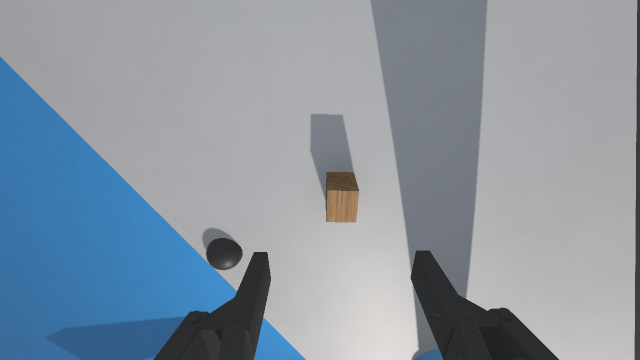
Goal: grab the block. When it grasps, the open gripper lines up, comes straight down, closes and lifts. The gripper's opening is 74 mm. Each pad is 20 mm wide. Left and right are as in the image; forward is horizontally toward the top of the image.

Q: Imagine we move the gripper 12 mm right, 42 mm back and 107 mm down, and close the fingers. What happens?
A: The fingers miss it, and close on air.
